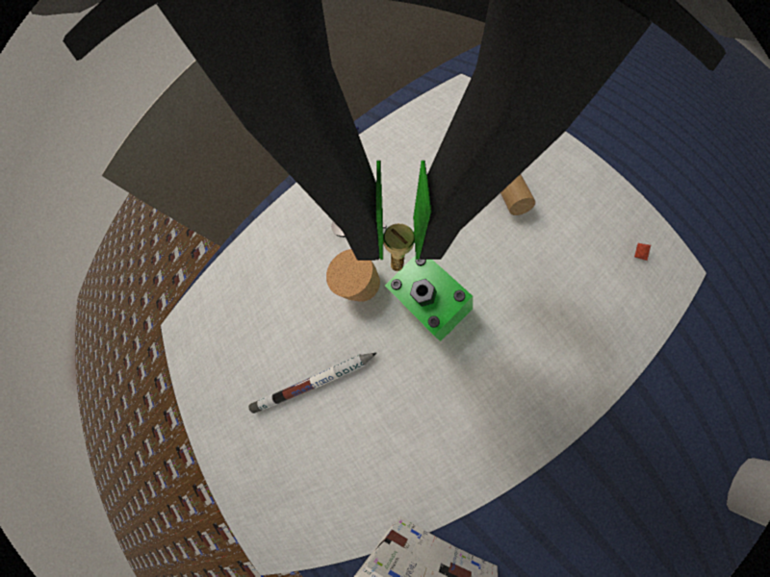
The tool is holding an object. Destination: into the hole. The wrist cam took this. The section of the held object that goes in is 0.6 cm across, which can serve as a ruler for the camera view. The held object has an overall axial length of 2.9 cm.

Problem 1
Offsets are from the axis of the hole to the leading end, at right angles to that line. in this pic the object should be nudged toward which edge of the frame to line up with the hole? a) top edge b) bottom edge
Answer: b
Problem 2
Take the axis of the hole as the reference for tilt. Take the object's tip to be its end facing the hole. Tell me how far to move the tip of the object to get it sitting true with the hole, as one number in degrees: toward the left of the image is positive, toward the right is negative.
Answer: -17°
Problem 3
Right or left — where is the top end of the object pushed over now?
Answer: It is pushed over to the right.
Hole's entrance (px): [422, 290]
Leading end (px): [397, 265]
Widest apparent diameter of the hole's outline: 11 px
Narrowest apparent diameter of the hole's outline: 11 px
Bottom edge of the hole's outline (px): [422, 295]
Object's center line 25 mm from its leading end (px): [398, 240]
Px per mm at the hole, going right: 1.8
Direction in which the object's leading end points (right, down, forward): [0.02, 0.28, 0.96]
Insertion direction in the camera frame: [0.31, 0.28, 0.91]
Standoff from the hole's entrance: 34.8 mm
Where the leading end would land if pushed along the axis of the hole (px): [413, 288]
